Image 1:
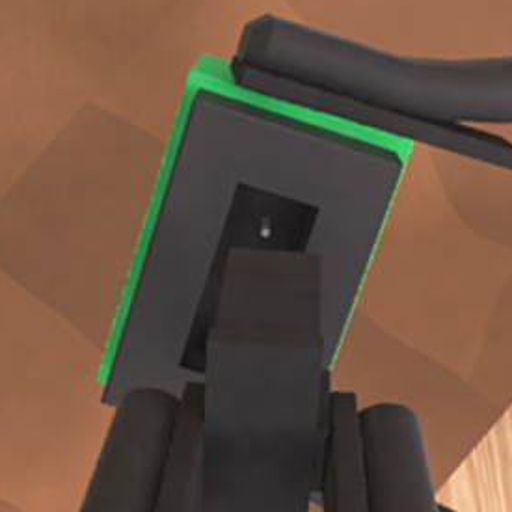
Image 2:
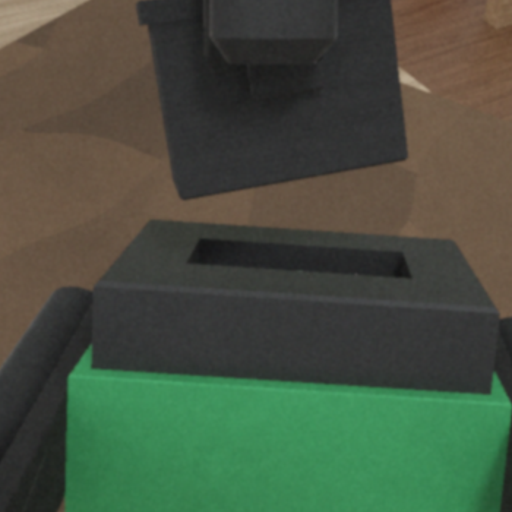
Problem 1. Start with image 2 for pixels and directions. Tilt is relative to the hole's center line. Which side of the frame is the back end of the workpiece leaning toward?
Left

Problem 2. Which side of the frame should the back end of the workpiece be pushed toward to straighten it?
Right

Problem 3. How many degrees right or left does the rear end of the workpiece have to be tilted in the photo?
11.4° right.

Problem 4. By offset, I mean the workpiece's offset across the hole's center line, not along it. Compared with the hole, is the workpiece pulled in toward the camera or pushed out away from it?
Pulled in

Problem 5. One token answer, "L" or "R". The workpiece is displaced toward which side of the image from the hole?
L

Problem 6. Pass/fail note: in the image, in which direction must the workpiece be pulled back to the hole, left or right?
Right
